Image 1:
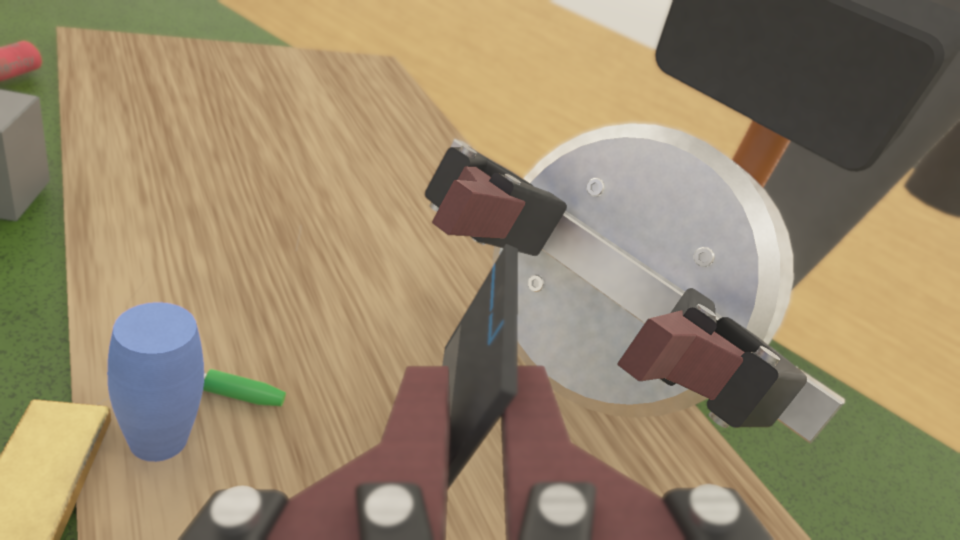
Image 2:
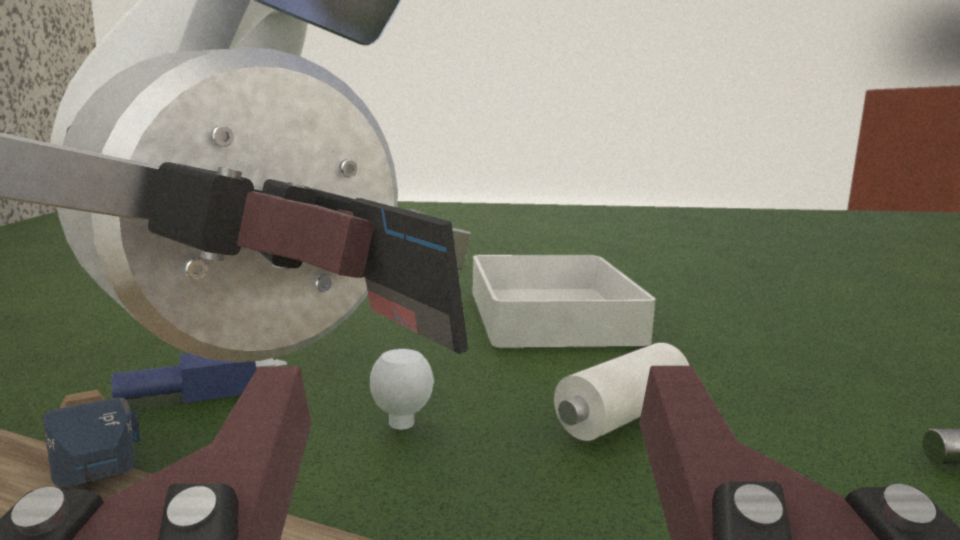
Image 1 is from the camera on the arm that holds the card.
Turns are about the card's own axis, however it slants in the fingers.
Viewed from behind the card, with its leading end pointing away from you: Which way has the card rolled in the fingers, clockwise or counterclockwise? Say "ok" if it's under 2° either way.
clockwise
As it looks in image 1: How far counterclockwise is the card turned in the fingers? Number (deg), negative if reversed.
-25
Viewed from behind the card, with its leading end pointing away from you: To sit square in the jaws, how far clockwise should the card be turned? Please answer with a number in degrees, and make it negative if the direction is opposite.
-25
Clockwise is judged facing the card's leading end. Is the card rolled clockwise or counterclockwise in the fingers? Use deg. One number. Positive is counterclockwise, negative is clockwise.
25
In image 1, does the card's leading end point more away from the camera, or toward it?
away
